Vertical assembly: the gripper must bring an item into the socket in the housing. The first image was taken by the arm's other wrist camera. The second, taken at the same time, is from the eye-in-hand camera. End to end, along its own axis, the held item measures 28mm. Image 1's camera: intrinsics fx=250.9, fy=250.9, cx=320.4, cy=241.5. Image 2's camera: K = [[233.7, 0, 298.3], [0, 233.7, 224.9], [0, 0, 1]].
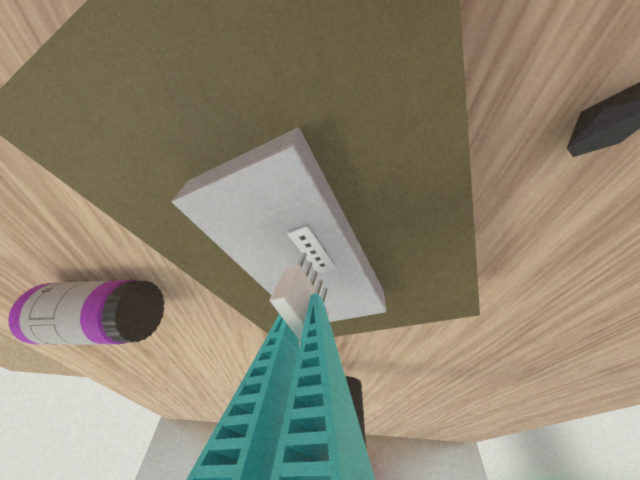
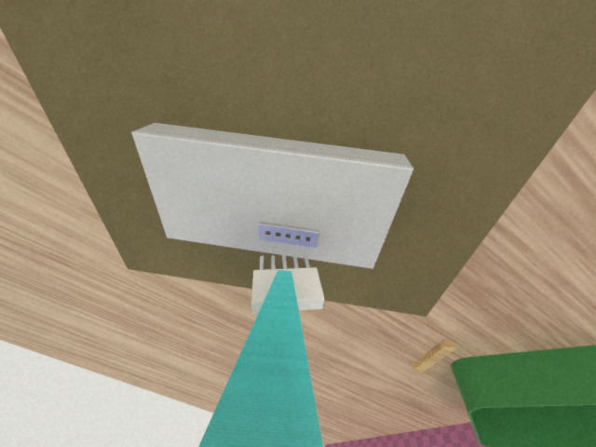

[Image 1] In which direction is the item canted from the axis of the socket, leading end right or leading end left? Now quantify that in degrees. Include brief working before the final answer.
Leading end at (315, 271)
20 mm back along its center line: (302, 308)
If it were straight, that would be at (311, 314)
The difference has a component of 9.9 px left
At about 2.71 px/mm, that's 9.9 / 2.71 = 3.7 mm
Its rear end leans asin(3.7 / 20) = 11° that way, so its leading end points right
Answer: right, 11 degrees
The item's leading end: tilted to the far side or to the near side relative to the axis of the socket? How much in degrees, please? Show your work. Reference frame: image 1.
Leading end at (315, 271)
20 mm back along its center line: (302, 308)
If it were straight, that would be at (311, 314)
The difference has a component of 4.3 px to the near side
At about 1.35 px/mm, that's 4.3 / 1.35 = 3.2 mm
Its rear end leans asin(3.2 / 20) = 9° that way, so its leading end points to the far side
Answer: far side, 9 degrees
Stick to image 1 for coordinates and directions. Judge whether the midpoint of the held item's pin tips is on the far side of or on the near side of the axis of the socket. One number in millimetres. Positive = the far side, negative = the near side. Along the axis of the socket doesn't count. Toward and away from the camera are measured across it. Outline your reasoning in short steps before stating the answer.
Image 1: leading end at (315, 271), socket at (313, 252)
Image 2: leading end at (283, 256), socket at (287, 236)
Let g be the gap along the axis, d the offset away from image 1's camera, and s the offset to the right in image 1
s ≈ 1.9 mm
In image 1 it looks 8.0 mm out along the axis: 0.75 g + 0.66 d - 0.01 s = 8.0
In image 2 it looks 0.4 mm across the axis (right is positive): -0.93 d - 0.38 s = 0.4
Solving: g = 11.8 mm, d = -1.2 mm
Answer: -1.2
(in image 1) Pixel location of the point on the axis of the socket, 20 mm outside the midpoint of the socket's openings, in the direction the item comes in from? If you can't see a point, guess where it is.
(309, 289)
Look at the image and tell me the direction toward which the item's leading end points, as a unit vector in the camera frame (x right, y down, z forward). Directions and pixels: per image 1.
[0.22, -0.56, 0.80]
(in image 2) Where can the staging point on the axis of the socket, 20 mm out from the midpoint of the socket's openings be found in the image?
(280, 265)
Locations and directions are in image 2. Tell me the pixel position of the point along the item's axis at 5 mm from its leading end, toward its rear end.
(284, 263)
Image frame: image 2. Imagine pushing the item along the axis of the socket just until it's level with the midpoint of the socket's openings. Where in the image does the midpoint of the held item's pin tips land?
(287, 239)
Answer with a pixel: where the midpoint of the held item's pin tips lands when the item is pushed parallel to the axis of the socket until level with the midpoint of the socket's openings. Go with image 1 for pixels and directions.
(317, 251)
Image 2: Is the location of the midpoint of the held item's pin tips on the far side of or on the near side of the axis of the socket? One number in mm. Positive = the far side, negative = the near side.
2.3
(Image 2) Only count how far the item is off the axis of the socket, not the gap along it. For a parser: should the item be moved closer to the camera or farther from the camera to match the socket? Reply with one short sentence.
It should be moved closer to the camera.
